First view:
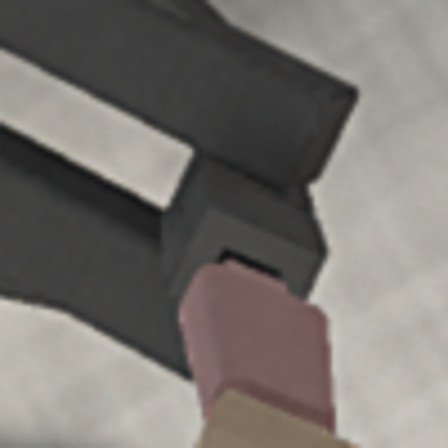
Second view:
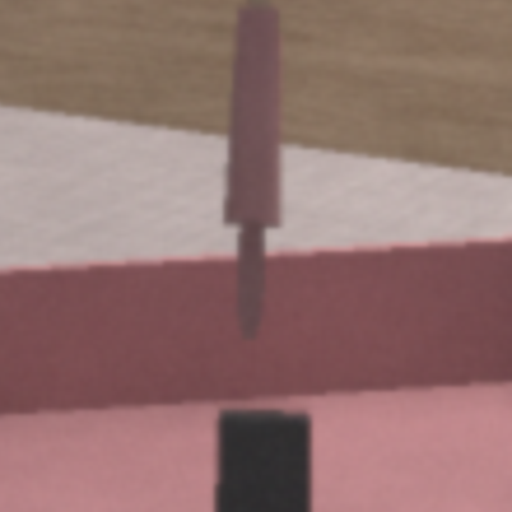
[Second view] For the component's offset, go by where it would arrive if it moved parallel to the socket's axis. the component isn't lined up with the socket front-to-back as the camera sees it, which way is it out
forward, toward the camera
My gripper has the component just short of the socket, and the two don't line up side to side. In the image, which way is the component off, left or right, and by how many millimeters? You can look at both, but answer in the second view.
Left, 1.6 mm
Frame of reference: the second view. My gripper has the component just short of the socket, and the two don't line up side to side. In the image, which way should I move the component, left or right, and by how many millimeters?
Right, 1.6 mm
